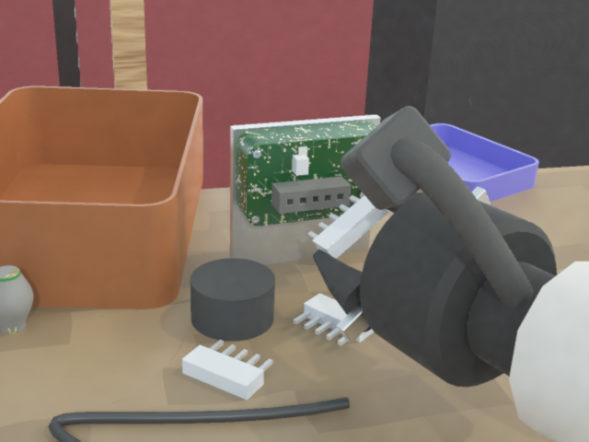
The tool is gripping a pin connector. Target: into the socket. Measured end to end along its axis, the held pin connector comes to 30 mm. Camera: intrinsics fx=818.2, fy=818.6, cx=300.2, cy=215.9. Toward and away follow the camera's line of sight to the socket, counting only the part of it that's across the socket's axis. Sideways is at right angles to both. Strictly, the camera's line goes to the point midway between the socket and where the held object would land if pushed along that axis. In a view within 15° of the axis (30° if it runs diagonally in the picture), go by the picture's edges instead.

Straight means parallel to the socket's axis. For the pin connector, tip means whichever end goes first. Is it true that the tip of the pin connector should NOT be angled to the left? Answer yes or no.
yes

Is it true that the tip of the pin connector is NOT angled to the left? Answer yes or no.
no

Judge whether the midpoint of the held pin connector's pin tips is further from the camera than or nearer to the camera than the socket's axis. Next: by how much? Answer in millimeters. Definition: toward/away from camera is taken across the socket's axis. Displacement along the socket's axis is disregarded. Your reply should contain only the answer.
1.1 mm nearer

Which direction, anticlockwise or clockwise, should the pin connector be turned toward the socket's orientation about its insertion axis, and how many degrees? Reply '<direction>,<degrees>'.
clockwise,32

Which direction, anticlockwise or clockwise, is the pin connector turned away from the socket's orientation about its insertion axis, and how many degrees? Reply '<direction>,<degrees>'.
anticlockwise,32

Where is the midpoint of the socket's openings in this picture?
(315, 199)

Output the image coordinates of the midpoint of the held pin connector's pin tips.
(331, 215)

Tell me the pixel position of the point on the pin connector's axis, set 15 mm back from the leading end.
(344, 223)

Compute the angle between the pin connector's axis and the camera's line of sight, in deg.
34

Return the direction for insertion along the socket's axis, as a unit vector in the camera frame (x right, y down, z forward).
[-0.34, -0.42, 0.84]

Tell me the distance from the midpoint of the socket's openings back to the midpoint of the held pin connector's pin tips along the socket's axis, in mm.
25.8

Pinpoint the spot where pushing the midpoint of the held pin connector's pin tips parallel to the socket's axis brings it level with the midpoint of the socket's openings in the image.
(315, 197)

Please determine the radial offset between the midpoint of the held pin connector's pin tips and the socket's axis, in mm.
1.1
